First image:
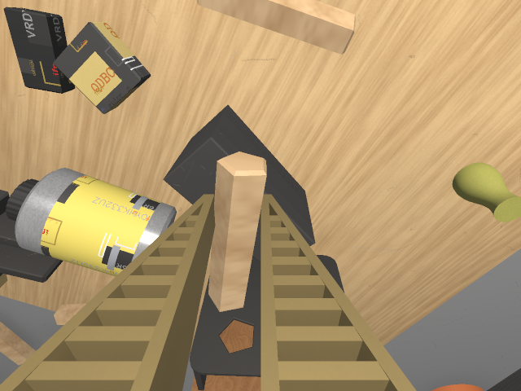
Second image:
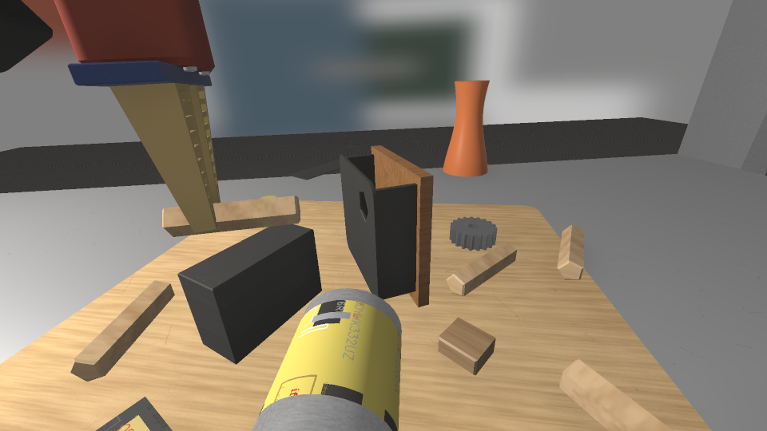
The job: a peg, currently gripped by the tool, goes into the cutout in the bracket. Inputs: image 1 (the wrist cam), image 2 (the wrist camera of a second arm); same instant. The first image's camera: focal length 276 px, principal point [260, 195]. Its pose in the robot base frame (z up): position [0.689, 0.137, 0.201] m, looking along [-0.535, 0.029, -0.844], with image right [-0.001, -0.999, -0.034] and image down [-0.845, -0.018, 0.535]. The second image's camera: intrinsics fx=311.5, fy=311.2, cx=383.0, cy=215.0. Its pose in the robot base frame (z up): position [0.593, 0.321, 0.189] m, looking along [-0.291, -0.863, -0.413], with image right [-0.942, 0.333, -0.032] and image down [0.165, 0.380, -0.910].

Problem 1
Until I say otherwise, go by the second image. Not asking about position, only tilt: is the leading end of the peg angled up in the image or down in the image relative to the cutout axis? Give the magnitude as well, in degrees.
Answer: down, 3°
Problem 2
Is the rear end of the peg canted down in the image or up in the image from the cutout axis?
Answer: up
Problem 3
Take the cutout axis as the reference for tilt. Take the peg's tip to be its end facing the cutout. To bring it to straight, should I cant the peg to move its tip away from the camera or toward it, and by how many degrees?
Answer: Tip away from the camera, 8°
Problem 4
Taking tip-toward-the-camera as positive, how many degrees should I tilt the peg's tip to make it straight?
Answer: -8 degrees
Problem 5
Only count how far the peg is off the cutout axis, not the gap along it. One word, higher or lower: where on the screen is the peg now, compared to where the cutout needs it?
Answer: higher
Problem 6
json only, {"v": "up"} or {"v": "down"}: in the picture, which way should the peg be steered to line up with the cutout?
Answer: {"v": "down"}
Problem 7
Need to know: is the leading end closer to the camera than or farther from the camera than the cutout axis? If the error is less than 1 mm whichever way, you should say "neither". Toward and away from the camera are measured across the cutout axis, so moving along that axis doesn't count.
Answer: closer
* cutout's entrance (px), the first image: [237, 334]
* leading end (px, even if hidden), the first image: [227, 297]
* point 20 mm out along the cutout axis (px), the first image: [235, 311]
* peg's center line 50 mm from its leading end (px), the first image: [239, 204]
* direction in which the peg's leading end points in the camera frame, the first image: [-0.14, 0.83, 0.54]
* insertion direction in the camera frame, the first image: [0.00, 0.84, 0.53]
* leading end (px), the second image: [298, 208]
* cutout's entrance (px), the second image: [363, 205]
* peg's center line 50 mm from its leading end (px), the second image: [202, 217]
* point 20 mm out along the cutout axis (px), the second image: [330, 210]
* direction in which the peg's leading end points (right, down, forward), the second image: [0.98, -0.11, 0.16]
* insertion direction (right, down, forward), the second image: [0.94, -0.17, 0.29]
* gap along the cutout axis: 38 mm
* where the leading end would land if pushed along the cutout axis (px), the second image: [363, 198]
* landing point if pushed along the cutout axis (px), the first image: [232, 344]
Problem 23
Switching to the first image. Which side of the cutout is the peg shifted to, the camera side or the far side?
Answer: The camera side, 5 mm.
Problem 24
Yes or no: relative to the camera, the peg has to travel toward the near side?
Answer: No
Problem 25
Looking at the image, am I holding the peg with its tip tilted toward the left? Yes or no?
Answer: Yes
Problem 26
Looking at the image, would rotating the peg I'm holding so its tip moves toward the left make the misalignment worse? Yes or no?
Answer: Yes
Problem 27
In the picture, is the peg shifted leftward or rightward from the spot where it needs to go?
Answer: It's shifted leftward.
